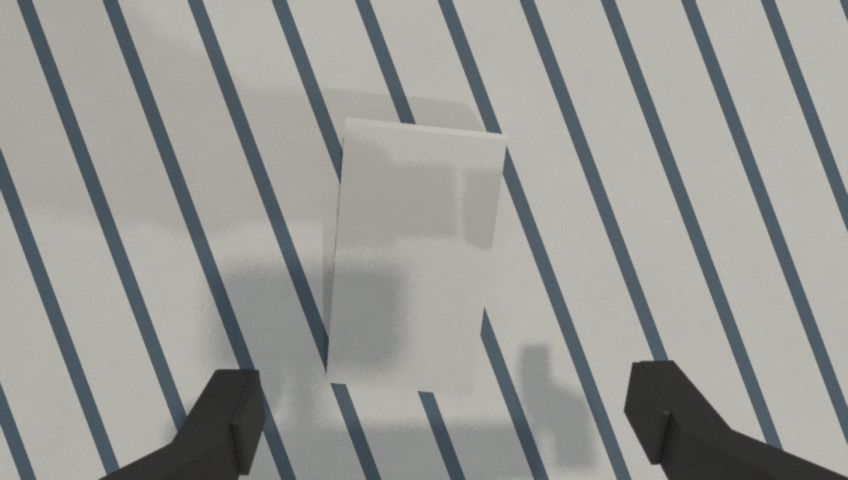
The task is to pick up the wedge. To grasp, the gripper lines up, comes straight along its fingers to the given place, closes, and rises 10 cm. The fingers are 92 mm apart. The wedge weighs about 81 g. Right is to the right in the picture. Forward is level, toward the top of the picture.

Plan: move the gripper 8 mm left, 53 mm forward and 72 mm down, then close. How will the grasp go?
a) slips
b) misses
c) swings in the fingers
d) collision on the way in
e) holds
e

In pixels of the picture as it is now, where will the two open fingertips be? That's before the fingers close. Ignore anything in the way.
(289, 204) and (532, 202)

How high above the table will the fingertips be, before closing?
15 mm
